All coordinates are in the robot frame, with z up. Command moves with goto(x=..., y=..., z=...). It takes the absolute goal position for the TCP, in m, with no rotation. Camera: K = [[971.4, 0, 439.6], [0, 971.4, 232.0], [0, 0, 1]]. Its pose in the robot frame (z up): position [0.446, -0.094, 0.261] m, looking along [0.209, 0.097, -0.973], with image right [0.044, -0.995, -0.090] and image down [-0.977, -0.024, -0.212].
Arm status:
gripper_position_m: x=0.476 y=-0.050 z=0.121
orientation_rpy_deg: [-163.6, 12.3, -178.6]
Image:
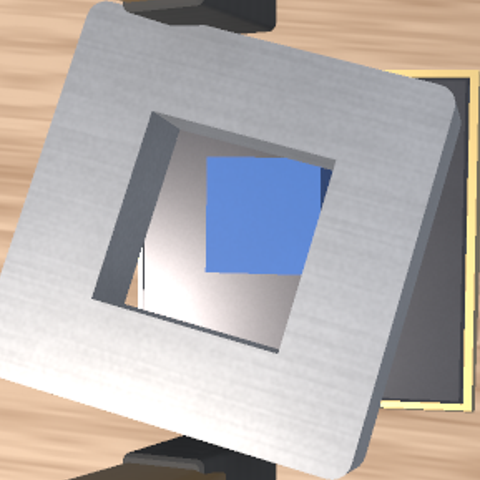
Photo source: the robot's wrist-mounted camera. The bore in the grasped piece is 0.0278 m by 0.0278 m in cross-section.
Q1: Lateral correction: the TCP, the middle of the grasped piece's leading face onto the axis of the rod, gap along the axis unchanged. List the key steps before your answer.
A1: Now at x=0.476 y=-0.050 z=0.121
Move by x=0.003 y=0.005 z=0.001
x: 0.476 + 0.003 = 0.479
y: -0.050 + 0.005 = -0.045
z: 0.121 + 0.001 = 0.122
So: goto(x=0.479, y=-0.045, z=0.122)
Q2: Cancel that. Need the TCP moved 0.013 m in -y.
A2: goto(x=0.476, y=-0.063, z=0.121)
